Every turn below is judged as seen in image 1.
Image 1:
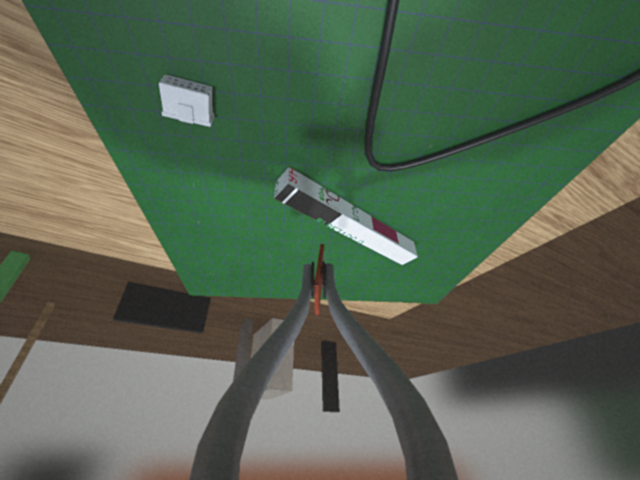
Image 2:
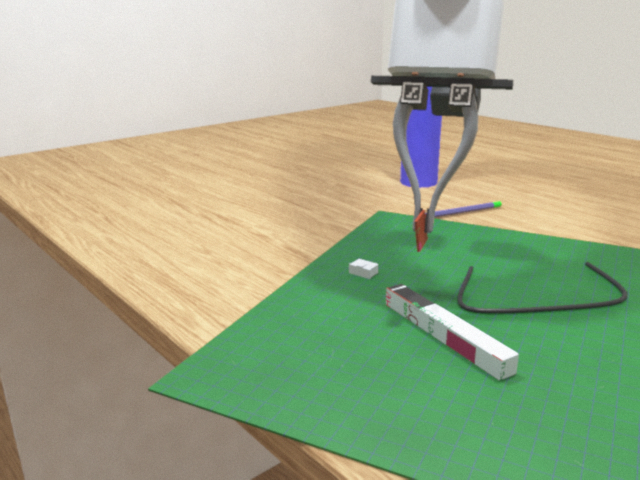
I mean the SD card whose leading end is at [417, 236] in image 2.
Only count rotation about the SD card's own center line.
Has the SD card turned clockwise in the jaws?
Yes
